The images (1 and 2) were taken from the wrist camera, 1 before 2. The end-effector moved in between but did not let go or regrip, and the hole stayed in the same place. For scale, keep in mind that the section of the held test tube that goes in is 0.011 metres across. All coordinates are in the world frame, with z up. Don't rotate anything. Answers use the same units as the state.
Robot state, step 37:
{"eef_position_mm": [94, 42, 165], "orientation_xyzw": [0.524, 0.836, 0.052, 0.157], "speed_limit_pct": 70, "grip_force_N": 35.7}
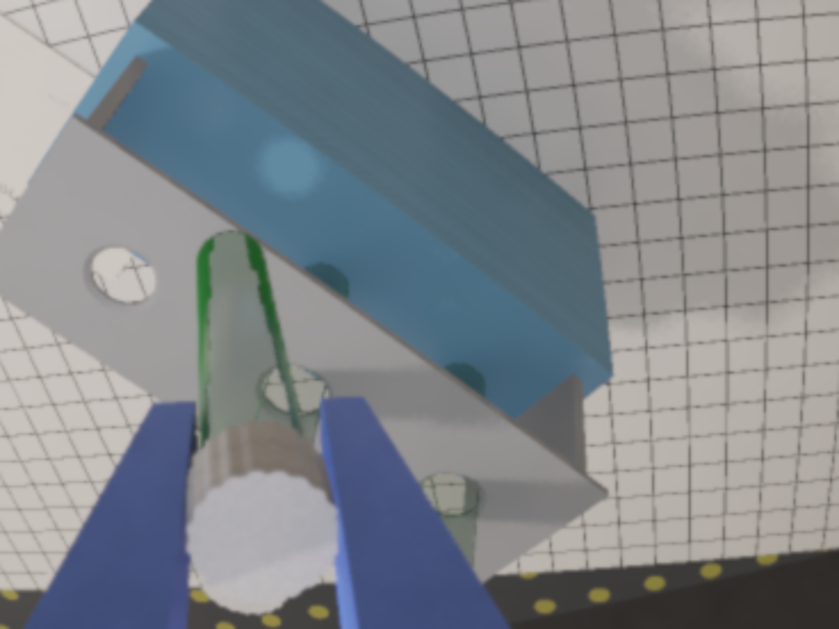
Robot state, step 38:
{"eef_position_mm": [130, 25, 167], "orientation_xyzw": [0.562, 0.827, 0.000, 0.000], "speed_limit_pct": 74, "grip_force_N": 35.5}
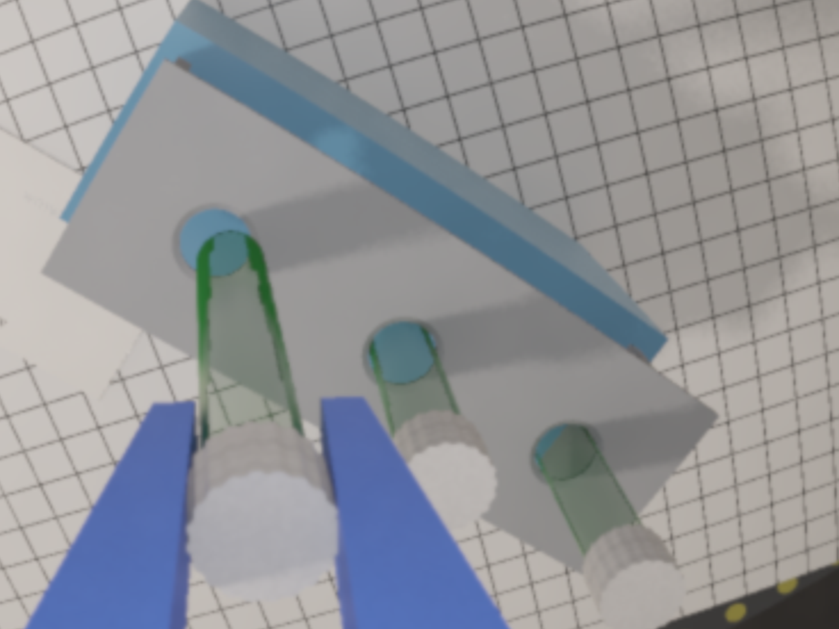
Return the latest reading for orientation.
[0.562, 0.827, 0.000, 0.000]
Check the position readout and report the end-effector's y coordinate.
25
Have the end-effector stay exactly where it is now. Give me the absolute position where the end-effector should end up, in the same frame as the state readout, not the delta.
[130, 25, 167]
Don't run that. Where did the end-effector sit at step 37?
[94, 42, 165]
